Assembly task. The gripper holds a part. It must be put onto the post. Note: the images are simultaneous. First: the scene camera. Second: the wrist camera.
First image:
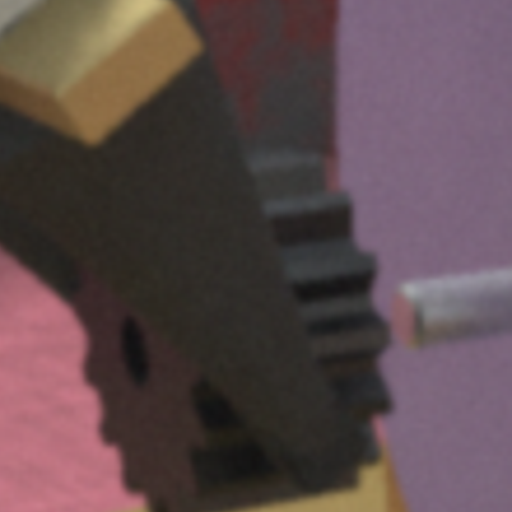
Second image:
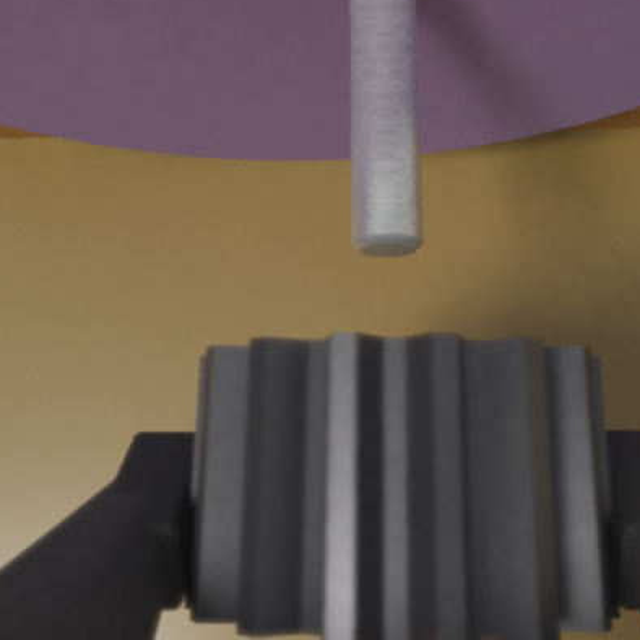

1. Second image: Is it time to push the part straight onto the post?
No. Move the part 0.9 mm left and 1.1 mm farther from the camera. Then slide it straight on.
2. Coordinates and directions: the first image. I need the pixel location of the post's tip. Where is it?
(403, 317)
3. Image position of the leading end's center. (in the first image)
(317, 322)
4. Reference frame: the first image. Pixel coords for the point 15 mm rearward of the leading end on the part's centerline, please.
(197, 341)
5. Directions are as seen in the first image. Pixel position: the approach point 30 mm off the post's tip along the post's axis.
(166, 351)
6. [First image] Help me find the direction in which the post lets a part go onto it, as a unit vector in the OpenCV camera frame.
[0.87, -0.21, 0.44]
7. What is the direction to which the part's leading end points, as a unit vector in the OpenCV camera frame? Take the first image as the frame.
[0.88, -0.23, 0.42]
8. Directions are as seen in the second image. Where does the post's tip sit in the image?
(387, 250)
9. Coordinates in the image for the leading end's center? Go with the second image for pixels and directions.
(397, 359)
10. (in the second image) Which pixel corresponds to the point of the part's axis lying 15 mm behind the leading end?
(398, 520)
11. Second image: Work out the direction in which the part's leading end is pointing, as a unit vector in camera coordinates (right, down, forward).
[0.01, -0.94, 0.33]
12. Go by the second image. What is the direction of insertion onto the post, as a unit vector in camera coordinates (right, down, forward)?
[0.00, -0.94, 0.35]
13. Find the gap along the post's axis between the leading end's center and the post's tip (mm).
11.5
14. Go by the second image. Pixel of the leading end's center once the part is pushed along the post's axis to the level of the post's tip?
(395, 247)
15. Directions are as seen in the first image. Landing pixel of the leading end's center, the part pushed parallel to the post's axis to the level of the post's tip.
(406, 309)
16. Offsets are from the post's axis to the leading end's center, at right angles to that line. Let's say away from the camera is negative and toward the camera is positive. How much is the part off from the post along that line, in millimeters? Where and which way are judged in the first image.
+1.1 mm
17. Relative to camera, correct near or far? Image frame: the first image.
Far
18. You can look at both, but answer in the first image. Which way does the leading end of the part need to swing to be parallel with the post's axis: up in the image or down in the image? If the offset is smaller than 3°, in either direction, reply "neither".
neither
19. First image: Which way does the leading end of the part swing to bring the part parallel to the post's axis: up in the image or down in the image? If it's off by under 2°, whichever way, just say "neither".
neither
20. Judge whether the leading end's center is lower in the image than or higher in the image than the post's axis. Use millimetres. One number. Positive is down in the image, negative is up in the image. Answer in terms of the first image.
-0.9
